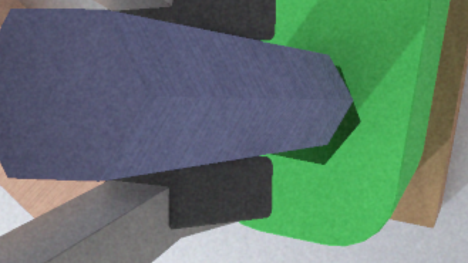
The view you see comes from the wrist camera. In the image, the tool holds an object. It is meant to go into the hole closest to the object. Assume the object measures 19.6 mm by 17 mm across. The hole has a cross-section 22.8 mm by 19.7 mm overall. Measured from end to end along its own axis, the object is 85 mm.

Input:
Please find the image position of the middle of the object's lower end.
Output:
(303, 99)
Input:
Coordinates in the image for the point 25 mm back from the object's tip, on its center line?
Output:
(258, 98)
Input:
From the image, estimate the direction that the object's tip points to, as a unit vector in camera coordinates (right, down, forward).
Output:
[0.16, 0.00, 0.99]
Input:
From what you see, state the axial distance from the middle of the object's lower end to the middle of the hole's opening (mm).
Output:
1.8
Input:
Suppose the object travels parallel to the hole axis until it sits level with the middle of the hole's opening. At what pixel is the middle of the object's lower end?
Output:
(305, 97)
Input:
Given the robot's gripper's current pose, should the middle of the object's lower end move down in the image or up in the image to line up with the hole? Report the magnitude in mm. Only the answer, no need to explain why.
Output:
2.5 mm down
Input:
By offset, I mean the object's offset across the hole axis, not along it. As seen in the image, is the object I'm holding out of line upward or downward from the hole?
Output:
upward
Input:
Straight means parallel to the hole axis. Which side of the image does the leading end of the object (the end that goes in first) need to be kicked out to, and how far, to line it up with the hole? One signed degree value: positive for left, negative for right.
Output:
2°
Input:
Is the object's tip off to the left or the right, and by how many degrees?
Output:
The right, 2°
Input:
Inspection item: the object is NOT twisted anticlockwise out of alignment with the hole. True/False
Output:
False
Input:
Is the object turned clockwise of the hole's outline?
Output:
No.
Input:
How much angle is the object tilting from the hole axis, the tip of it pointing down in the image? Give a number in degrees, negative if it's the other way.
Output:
10
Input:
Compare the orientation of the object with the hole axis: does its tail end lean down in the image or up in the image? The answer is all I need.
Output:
Up
